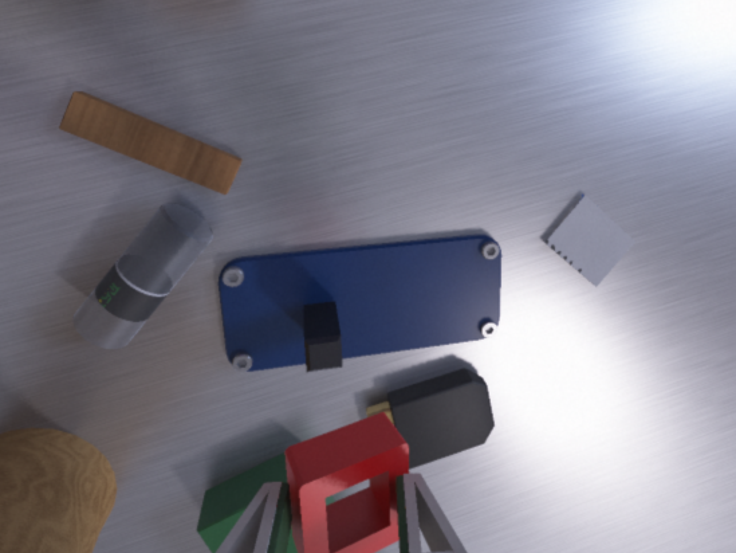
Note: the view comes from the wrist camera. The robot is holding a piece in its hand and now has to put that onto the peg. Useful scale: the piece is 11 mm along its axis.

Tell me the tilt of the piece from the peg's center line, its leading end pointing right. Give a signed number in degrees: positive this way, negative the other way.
-16

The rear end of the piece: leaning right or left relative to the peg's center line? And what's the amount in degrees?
16° right

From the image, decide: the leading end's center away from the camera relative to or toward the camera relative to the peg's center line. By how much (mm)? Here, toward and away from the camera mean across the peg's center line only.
0 mm

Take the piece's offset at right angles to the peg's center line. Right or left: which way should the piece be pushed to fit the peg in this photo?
It should be pushed to the left.

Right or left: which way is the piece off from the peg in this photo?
It's off to the right.

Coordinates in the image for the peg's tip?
(323, 356)

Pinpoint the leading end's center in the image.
(340, 473)

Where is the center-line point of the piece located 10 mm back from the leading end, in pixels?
(357, 508)

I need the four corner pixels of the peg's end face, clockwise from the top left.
(308, 345), (337, 341), (338, 366), (310, 370)

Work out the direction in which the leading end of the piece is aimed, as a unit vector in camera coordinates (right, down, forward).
[-0.45, -0.17, 0.88]

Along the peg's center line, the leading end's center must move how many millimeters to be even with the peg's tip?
45 mm

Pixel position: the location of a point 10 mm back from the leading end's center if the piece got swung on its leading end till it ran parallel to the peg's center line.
(344, 513)

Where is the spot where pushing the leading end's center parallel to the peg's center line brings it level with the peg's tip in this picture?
(327, 355)
